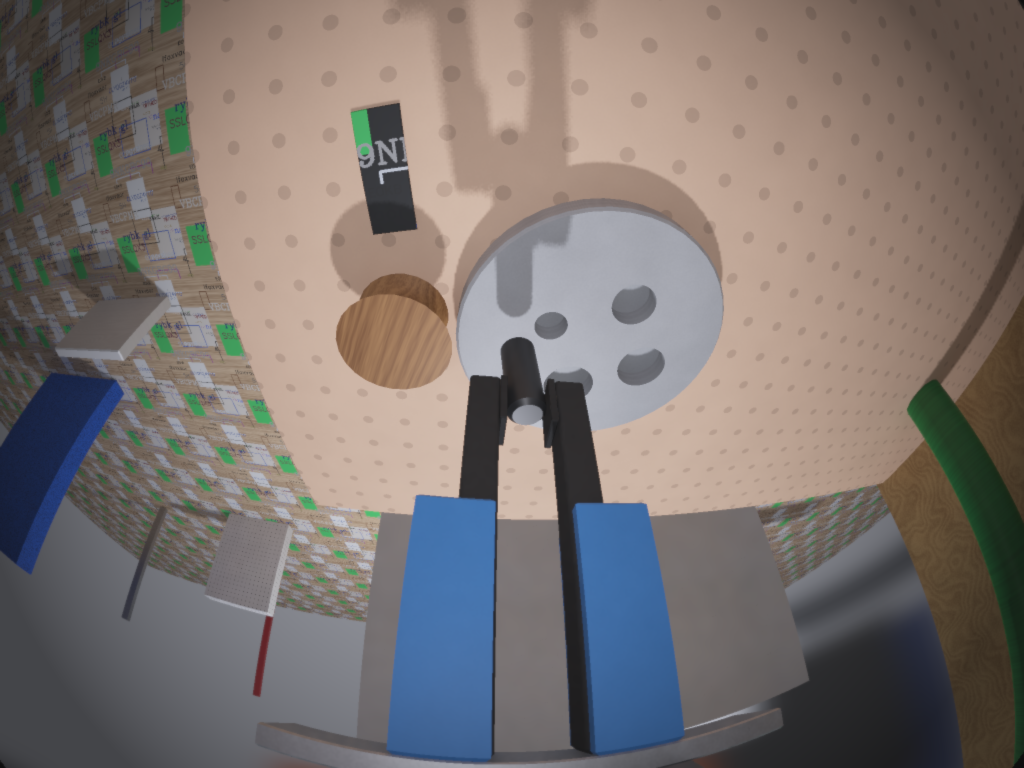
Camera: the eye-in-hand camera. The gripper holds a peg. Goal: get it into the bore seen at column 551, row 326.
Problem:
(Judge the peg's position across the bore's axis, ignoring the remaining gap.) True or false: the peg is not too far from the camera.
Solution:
False
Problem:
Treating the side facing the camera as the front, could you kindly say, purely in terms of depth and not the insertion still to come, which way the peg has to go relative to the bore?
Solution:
Toward the front
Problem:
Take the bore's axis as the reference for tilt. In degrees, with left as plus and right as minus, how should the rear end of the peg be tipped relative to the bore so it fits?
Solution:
+3°
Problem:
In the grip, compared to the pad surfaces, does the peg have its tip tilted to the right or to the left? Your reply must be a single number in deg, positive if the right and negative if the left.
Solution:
-5
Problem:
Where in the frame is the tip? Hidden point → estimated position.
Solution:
(517, 348)
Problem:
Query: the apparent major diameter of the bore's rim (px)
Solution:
34
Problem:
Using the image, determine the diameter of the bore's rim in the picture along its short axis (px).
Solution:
27
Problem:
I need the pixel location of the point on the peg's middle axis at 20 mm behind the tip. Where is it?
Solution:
(522, 380)
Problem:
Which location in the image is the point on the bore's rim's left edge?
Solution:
(534, 328)
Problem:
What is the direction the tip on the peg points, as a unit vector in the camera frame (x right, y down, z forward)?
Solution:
[-0.08, -0.68, 0.73]
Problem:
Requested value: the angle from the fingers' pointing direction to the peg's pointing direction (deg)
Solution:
5
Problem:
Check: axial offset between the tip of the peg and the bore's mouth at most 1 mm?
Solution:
No
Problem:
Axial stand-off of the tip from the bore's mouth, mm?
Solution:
10.7 mm
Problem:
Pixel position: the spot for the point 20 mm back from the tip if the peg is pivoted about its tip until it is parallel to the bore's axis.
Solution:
(519, 380)
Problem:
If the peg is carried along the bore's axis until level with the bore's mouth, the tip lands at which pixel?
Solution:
(515, 333)
